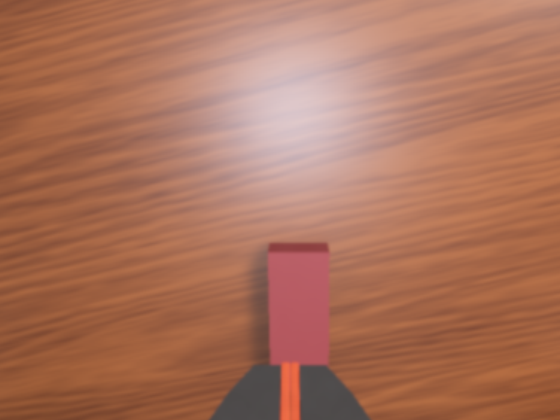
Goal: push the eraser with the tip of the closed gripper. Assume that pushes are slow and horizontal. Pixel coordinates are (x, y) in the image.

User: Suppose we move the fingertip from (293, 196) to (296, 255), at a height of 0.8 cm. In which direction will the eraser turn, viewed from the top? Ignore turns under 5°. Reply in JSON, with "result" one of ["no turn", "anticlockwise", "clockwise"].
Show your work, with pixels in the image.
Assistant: In the image, it goes mostly down.
The center of mass is at (298, 317).
The push's line passes through the center of mass.
Pushing down, through the center of mass, slides it with almost no turn.
Answer: {"result": "no turn"}
